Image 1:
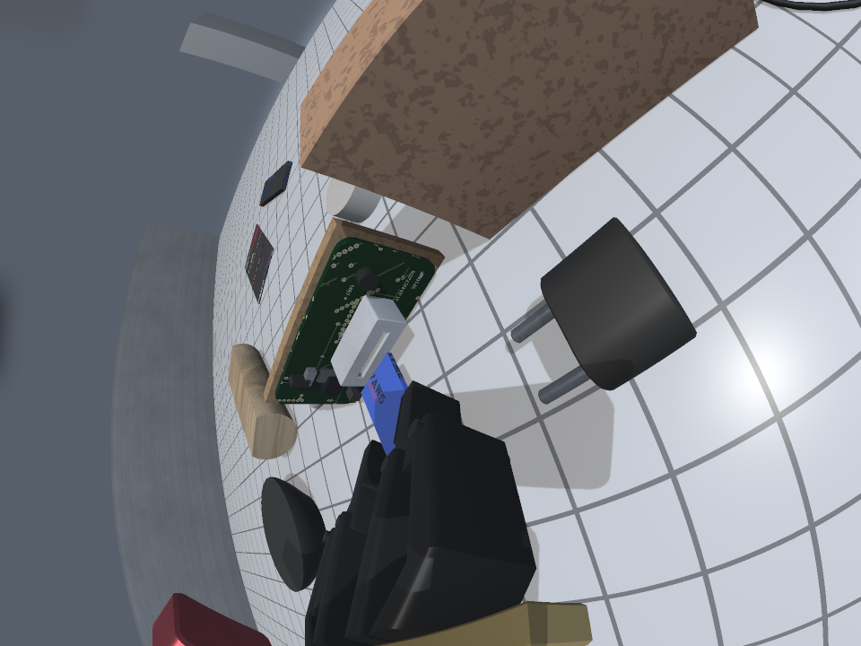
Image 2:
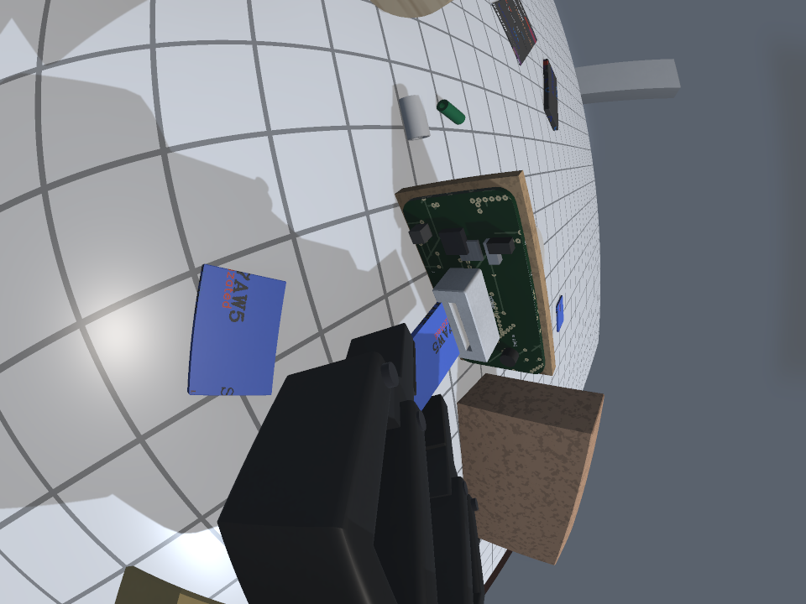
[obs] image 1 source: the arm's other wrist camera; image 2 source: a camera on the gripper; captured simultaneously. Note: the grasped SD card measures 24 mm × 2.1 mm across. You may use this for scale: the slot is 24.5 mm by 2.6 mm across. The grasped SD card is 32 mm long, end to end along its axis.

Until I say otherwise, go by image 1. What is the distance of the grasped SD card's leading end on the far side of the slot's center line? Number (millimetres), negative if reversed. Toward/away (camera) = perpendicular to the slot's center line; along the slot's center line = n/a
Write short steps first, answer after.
Image 1: leading end at (375, 373), slot at (372, 356)
Image 2: leading end at (449, 328), slot at (461, 328)
Let g be the gap along the axis, d the offset away from image 1's camera, and s the offset to the right in image 1
s ≈ -2.0 mm
In image 1 it looks 6.3 mm out along the axis: 0.79 g + 0.61 d + 0.01 s = 6.3
In image 2 it looks -3.6 mm across the axis (right is positive): -0.99 d - 0.16 s = -3.6
Solving: g = 4.9 mm, d = 4.0 mm
Answer: +4.0

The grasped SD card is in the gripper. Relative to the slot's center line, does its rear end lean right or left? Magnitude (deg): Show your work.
Leading end at (375, 373)
20 mm back along its center line: (394, 416)
If it were straight, that would be at (396, 414)
The difference has a component of 2.7 px left
At about 2.82 px/mm, that's 2.7 / 2.82 = 1.0 mm
Its rear end leans asin(1.0 / 20) = 3° that way, so its leading end points right
Answer: Left, 3°
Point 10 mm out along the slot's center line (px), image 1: (382, 375)
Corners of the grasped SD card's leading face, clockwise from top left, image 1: (386, 352), (391, 352), (365, 392), (360, 392)
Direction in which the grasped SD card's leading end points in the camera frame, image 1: [-0.41, -0.69, 0.60]
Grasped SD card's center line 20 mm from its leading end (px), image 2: (421, 367)
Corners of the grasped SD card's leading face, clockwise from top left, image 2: (437, 301), (442, 302), (460, 353), (455, 352)
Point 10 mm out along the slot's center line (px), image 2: (449, 347)
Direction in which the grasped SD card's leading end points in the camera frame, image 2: [0.54, -0.59, 0.60]
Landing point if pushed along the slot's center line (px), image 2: (455, 319)
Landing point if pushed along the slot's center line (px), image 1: (370, 364)
